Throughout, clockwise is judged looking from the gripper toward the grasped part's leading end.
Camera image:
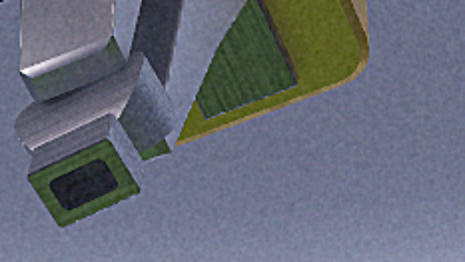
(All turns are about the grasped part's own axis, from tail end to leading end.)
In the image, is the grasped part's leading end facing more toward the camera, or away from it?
Toward
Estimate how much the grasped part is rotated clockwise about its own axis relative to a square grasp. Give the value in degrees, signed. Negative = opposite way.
5
